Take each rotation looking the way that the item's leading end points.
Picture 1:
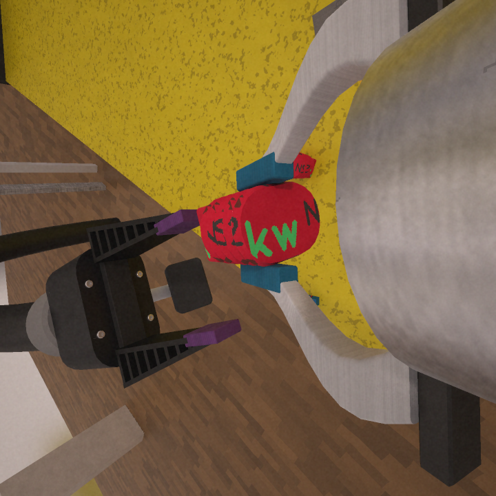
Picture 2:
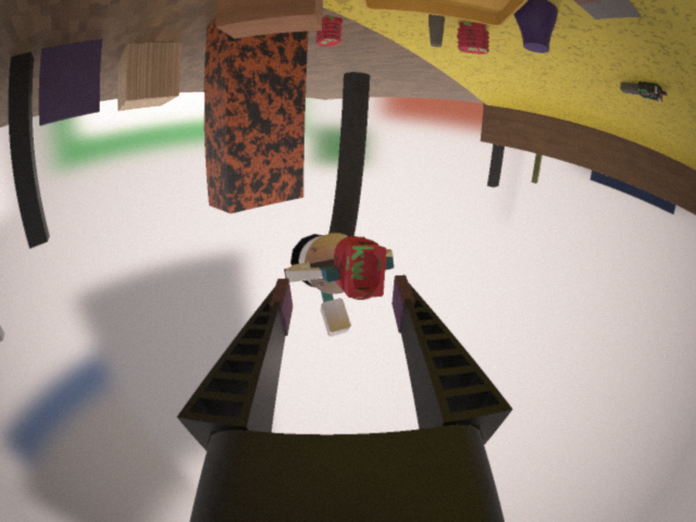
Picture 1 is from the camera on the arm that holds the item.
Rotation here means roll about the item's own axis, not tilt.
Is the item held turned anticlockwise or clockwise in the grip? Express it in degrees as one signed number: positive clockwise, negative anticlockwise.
-11

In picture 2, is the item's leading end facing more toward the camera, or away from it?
toward
